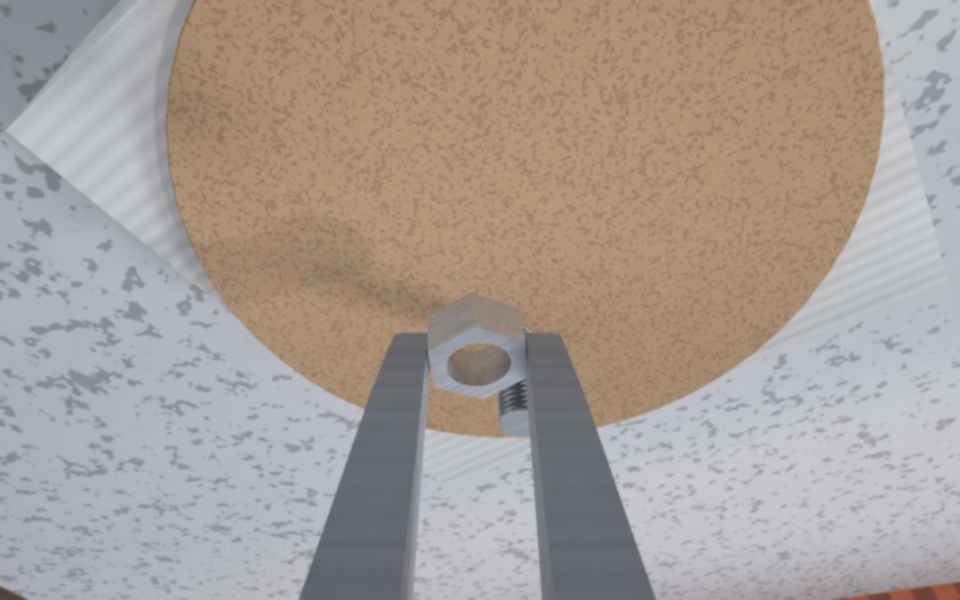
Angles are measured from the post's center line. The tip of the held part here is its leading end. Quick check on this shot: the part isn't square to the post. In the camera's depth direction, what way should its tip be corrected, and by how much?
Away from the camera, 4°

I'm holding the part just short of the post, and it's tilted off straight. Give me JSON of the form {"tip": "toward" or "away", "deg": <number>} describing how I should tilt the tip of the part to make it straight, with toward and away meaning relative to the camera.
{"tip": "away", "deg": 4}

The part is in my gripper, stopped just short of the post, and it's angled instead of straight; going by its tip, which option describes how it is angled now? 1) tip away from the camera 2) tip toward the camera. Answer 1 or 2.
2

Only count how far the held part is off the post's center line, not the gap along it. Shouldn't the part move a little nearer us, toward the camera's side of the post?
No

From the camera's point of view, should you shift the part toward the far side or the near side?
The far side

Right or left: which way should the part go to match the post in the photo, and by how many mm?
Right, 7 mm

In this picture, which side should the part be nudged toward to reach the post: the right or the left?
It should be nudged toward the right.

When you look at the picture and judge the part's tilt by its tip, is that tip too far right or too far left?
The tip is too far left.

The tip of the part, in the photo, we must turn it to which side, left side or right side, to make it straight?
right

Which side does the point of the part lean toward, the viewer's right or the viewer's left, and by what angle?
The viewer's left, 4°
